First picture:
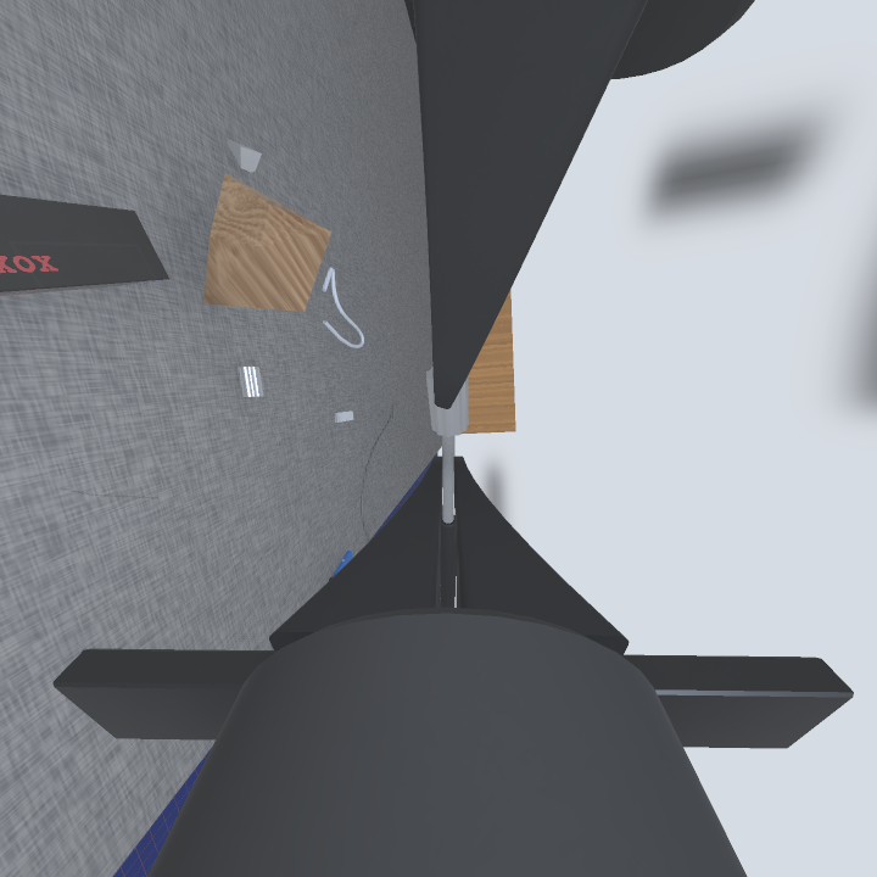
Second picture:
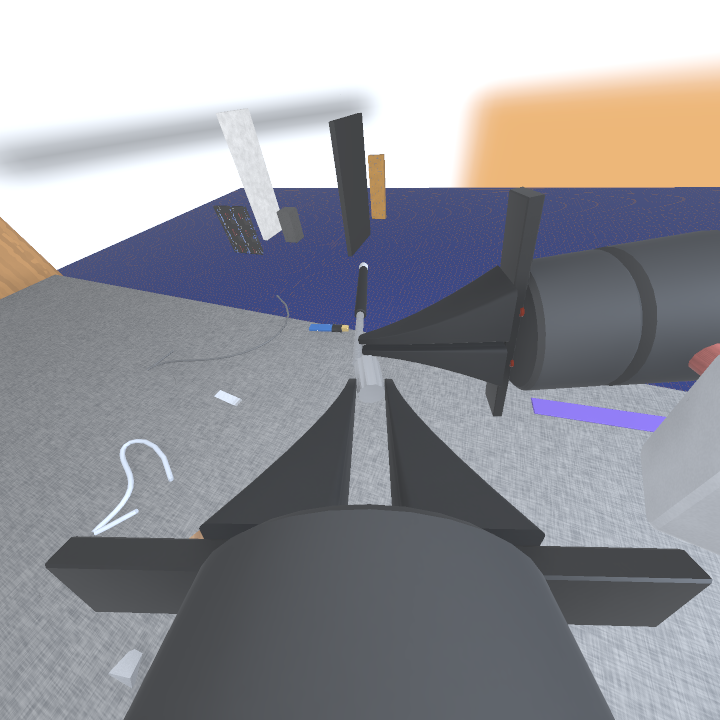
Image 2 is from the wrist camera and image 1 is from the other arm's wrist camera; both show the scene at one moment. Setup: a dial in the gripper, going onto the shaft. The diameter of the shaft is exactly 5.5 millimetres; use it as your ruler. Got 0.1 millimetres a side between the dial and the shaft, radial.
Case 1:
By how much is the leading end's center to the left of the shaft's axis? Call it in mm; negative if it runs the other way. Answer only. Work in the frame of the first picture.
-1

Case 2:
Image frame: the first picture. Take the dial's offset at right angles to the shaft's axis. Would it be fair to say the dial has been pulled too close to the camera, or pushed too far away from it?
pulled

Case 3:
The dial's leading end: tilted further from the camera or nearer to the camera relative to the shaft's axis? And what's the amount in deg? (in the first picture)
further, 7°
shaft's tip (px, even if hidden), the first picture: [448, 422]
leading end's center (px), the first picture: [449, 424]
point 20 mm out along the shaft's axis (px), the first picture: [448, 376]
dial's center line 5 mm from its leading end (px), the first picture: [449, 414]
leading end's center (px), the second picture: [366, 364]
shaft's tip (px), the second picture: [356, 363]
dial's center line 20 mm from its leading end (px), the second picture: [371, 390]
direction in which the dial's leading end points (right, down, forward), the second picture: [-0.11, -0.65, 0.75]
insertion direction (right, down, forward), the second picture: [0.02, -0.63, 0.77]
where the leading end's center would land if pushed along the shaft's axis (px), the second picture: [366, 361]
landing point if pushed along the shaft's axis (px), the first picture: [449, 430]
